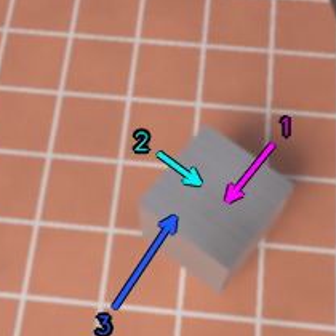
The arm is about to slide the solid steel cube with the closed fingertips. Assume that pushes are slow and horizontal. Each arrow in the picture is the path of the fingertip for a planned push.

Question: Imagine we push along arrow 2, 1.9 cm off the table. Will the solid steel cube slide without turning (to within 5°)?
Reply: No
